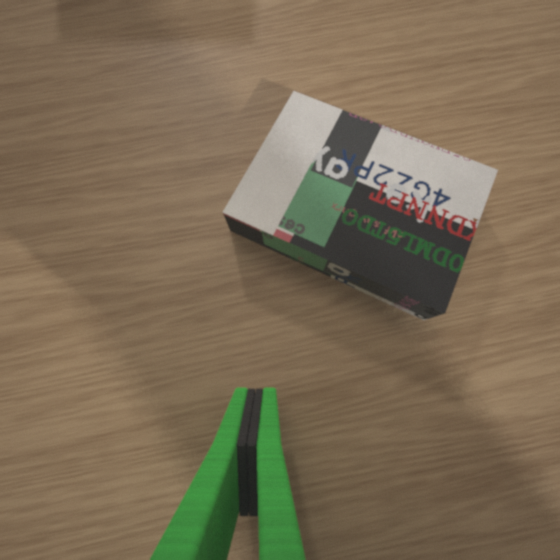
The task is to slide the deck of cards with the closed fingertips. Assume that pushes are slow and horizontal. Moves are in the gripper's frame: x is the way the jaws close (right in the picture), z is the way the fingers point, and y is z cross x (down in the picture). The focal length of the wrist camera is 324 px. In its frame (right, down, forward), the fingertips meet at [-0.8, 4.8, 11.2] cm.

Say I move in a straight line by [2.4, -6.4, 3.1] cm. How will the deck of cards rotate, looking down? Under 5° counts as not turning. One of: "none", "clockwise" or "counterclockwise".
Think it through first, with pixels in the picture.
The push goes from [256, 417] to [317, 227].
In the picture, it goes mostly up.
The center of mass is at [356, 202].
The push's line passes left of the center of mass.
Pushing up, left of the center of mass, turns it clockwise.
Answer: clockwise
